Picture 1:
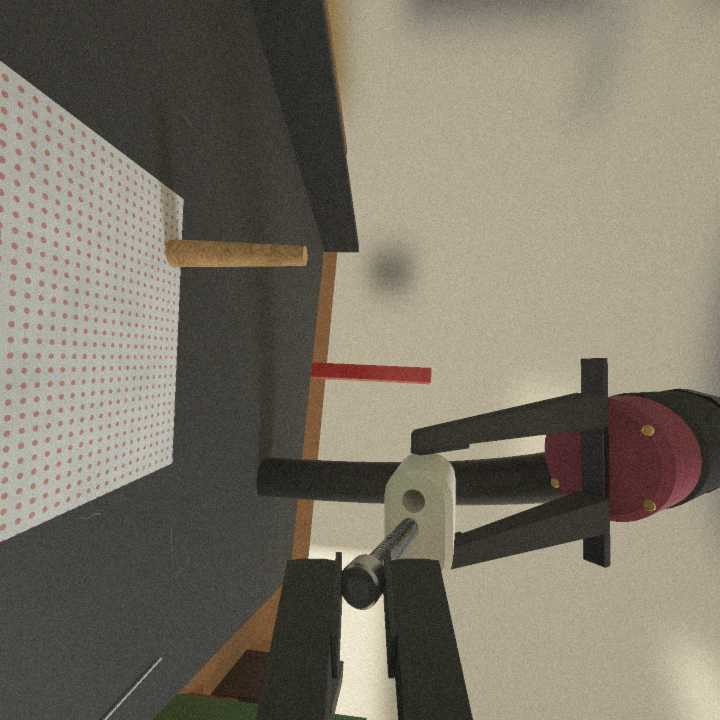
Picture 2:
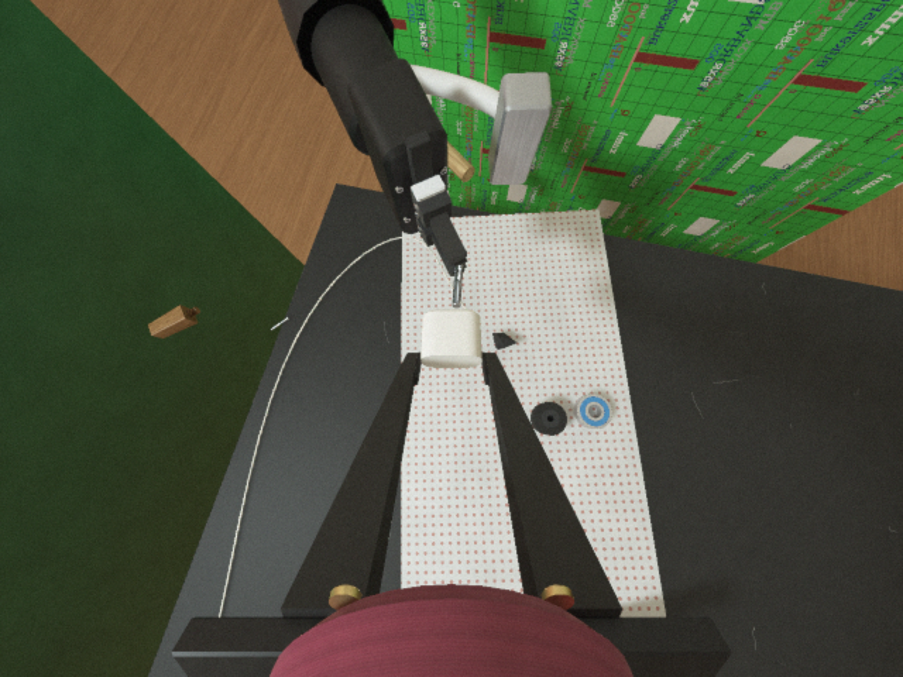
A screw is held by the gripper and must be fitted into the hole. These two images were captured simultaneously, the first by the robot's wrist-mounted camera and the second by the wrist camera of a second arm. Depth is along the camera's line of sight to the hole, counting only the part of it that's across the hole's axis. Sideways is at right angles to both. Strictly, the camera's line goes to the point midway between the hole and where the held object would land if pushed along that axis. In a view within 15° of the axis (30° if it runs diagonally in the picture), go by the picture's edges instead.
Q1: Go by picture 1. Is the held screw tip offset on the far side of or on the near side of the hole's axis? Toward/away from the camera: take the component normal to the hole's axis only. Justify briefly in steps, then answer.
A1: Picture 1: tip at [410, 527], hole at [413, 501]
Picture 2: tip at [456, 306], hole at [464, 317]
Let g be the gap along the axis, d the offset away from picture 1's camera, and s the offset to the right in picture 1
s ≈ 1.6 mm
In picture 1 it looks 6.2 mm out along the axis: 0.33 g + 0.95 d - 0.02 s = 6.2
In picture 2 it looks 6.3 mm out along the axis: 0.89 g - 0.14 d + 0.44 s = 6.3
Solving: g = 6.9 mm, d = 4.1 mm
Final answer: far side
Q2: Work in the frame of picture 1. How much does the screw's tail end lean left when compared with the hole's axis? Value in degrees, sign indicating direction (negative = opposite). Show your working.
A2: Tip at [410, 527]
30 mm back along its center line: [368, 575]
If it were straight, that would be at [387, 589]
The difference has a component of 22.8 px left
At about 5.61 px/mm, that's 22.8 / 5.61 = 4.1 mm
Its tail end leans asin(4.1 / 30) = 8° that way, so its tip points right
Final answer: 8
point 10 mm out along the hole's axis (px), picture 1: [408, 513]
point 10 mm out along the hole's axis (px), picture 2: [464, 301]
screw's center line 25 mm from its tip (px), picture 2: [458, 272]
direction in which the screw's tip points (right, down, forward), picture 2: [-0.06, 0.86, -0.51]
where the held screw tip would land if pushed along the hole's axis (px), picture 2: [456, 317]
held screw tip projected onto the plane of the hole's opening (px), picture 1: [413, 517]
